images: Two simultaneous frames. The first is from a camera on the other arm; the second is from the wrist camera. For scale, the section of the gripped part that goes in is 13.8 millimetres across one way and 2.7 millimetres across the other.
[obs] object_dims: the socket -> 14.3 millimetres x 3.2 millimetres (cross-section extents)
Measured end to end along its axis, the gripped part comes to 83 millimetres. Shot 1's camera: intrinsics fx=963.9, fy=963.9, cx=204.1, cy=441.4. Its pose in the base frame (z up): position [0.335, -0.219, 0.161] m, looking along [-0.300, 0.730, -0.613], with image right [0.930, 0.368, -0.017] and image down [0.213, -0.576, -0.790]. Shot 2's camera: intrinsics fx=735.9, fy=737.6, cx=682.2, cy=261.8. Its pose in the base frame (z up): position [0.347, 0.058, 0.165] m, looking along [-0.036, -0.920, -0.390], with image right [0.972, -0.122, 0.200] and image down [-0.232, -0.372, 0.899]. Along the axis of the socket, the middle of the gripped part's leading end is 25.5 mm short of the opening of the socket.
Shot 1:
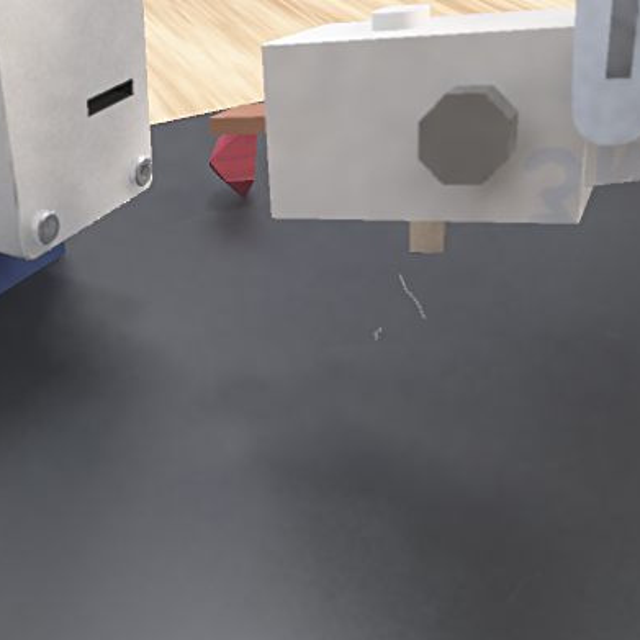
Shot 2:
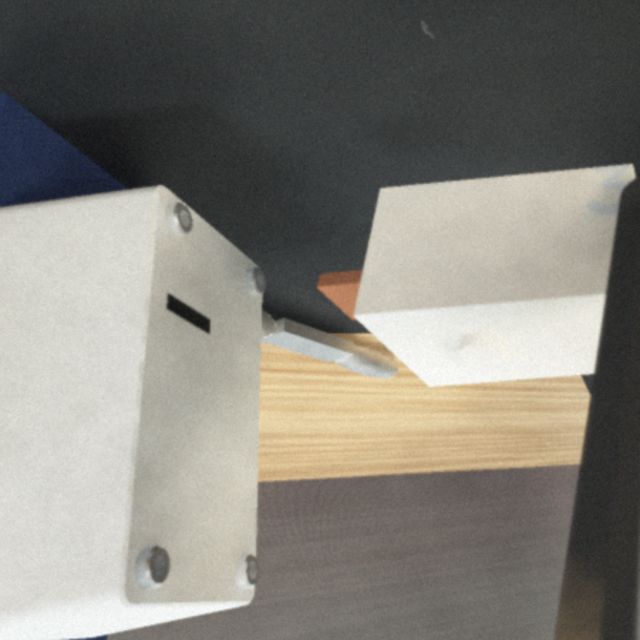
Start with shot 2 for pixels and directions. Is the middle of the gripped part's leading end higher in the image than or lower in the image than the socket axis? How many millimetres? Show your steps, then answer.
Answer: Tip at [336, 298], socket at [189, 314]
Gap along the axis ≈ 25.5 mm
Pushed straight in, it lands at [193, 321]
Its miss has a component of 7.2 px down in the image
Scale that way ≈ 5.42 px/mm
Offset = 7.2 / 5.42 = 1.3 mm
Answer: Lower, 1.3 mm

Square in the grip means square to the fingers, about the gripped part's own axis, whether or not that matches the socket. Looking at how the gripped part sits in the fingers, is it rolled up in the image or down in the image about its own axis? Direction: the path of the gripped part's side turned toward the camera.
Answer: Down

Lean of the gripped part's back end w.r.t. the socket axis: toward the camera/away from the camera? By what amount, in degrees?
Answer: Toward, 11°

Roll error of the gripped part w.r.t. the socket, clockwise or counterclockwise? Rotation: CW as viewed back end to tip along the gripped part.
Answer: Clockwise

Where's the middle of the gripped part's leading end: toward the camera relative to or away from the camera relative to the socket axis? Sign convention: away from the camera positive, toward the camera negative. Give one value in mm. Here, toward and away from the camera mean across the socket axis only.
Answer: 1.0

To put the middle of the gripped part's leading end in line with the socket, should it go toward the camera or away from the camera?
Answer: Toward

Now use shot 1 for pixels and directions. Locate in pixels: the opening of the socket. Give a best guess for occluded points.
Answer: [110, 97]

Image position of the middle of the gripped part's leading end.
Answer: [225, 119]

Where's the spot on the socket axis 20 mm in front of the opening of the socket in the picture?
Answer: [203, 115]

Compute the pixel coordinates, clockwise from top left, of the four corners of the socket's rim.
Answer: [86, 99], [132, 77], [133, 94], [88, 117]

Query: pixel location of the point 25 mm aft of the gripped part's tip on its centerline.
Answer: [367, 115]

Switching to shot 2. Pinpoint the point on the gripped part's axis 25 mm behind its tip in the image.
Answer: [464, 287]

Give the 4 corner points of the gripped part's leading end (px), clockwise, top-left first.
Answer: [319, 275], [354, 307], [351, 319], [316, 287]

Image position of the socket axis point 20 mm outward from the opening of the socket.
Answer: [303, 296]

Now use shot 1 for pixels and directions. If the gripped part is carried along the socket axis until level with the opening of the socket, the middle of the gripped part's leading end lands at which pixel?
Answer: [105, 95]

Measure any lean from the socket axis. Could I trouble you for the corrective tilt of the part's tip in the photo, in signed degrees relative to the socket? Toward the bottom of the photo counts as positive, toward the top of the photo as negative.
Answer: -11°

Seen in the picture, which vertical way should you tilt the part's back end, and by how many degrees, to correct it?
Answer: Down, 11°
